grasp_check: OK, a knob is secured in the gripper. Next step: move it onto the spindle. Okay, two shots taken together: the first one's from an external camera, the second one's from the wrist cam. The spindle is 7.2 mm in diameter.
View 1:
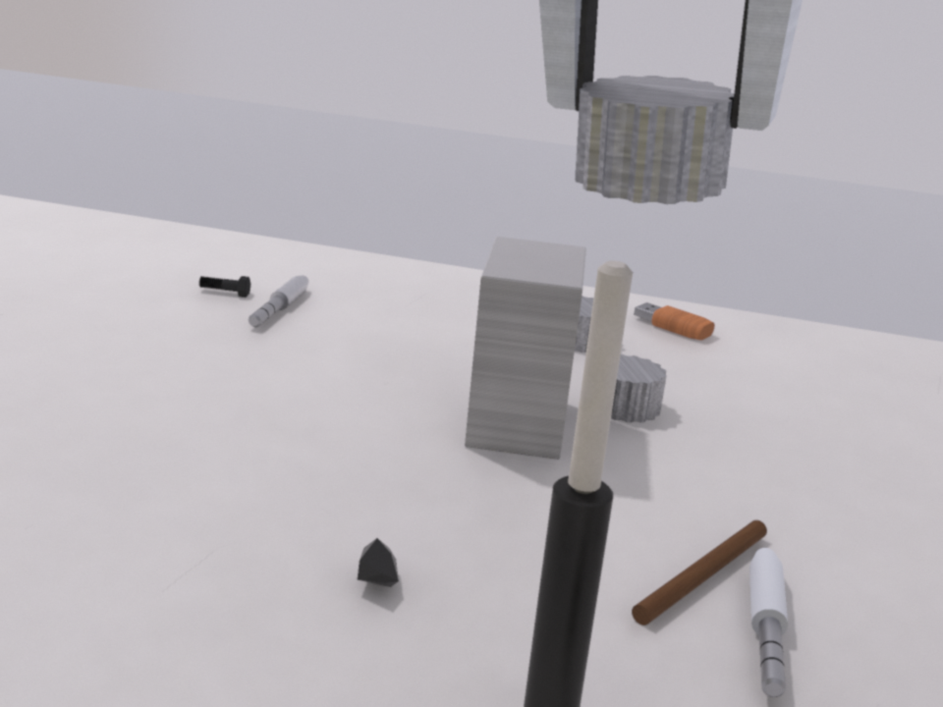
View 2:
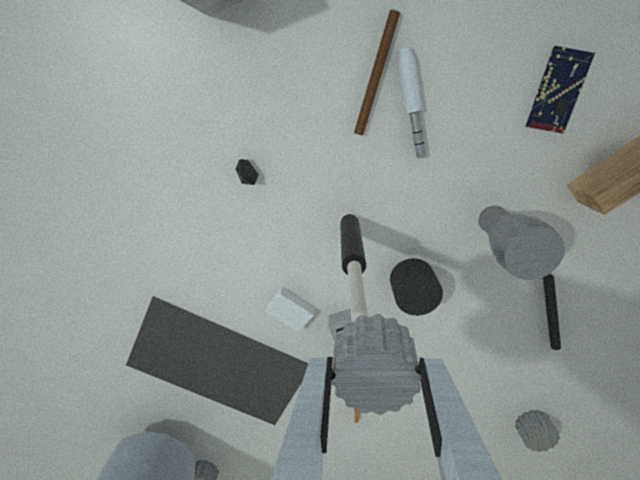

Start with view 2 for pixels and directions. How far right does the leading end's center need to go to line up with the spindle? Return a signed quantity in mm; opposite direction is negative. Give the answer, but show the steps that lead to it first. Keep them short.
Leading end at (373, 346), spindle at (359, 321)
Gap along the axis ≈ 17.9 mm
Pushed straight on, it lands at (369, 319)
Its miss has a component of 10.0 px right
Scale that way ≈ 2.41 px/mm
Offset = 10.0 / 2.41 = 4.1 mm
So: -4.1
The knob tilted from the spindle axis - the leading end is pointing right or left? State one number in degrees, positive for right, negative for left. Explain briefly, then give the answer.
Leading end at (373, 346)
10 mm back along its center line: (375, 365)
If it were straight, that would be at (376, 364)
The difference has a component of 1.6 px left
At about 2.88 px/mm, that's 1.6 / 2.88 = 0.6 mm
Its tail end leans asin(0.6 / 10) = 3° that way, so its leading end points right
So: 3
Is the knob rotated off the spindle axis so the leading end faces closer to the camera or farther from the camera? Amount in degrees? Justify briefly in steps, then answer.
Leading end at (373, 346)
10 mm back along its center line: (375, 365)
If it were straight, that would be at (376, 364)
The difference has a component of 1.4 px farther from the camera
At about 2.32 px/mm, that's 1.4 / 2.32 = 0.6 mm
Its tail end leans asin(0.6 / 10) = 3° that way, so its leading end points closer to the camera
So: 3° closer
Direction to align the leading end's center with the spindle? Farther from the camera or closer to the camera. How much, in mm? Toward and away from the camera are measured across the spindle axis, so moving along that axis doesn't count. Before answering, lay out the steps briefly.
View 2: leading end at (373, 346), spindle at (359, 321)
View 1: leading end at (649, 181), spindle at (616, 264)
Let g be the gap along the axis, d the offset away from view 2's camera, and s the offset to the right in view 2
s ≈ 4.1 mm
In view 2 it looks 9.5 mm out along the axis: 0.56 g + 0.83 d - 0.02 s = 9.5
In view 1 it looks 17.0 mm out along the axis: 0.95 g - 0.29 d - 0.04 s = 17.0
Solving: g = 17.9 mm, d = -0.5 mm
So: 0.5 mm farther
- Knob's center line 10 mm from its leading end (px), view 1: (654, 131)
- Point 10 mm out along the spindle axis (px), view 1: (623, 217)
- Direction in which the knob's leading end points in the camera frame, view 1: [-0.02, 0.90, 0.43]
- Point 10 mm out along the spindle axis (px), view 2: (361, 335)
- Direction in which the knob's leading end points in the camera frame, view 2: [0.08, -0.43, 0.90]
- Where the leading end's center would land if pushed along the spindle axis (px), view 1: (636, 267)
